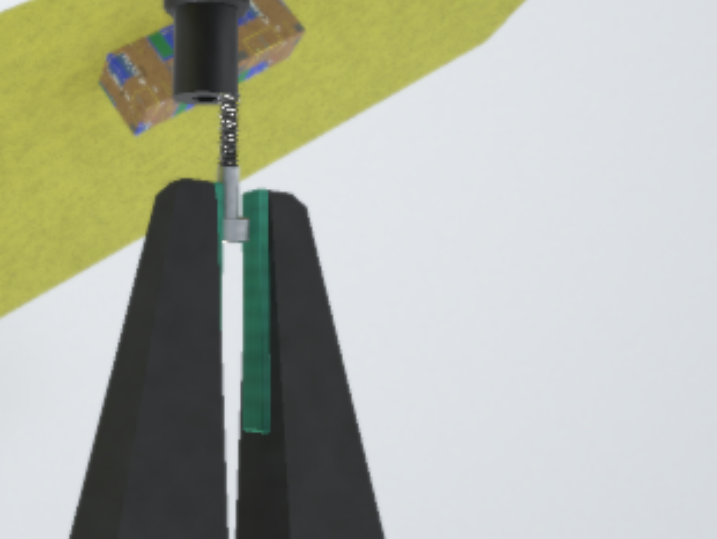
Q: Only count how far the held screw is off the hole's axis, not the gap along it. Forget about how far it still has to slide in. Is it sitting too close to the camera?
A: Yes

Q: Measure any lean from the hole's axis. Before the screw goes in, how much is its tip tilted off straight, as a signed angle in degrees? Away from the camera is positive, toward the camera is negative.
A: -9.9°

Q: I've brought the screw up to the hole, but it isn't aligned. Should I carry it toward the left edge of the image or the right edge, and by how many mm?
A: The left edge, 3.1 mm

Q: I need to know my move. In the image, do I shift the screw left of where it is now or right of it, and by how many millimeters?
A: Left of it, 3.1 mm

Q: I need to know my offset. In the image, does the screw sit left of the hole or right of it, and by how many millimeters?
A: Right of it, 3.1 mm
